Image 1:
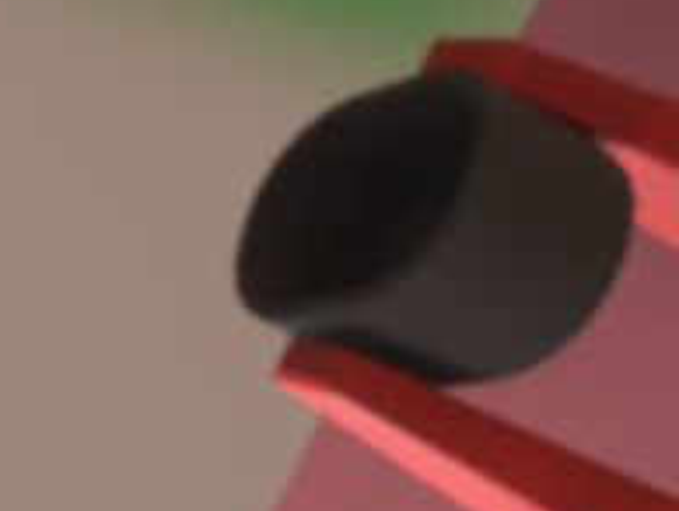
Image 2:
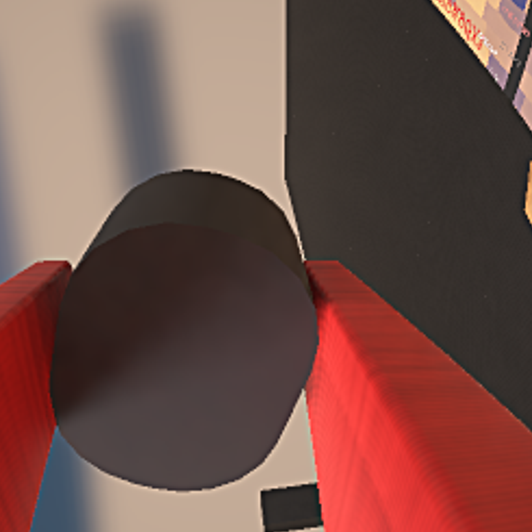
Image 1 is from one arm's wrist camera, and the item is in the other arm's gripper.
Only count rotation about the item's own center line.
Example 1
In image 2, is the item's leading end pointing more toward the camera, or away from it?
away
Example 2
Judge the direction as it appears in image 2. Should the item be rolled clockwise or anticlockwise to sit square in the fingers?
anticlockwise
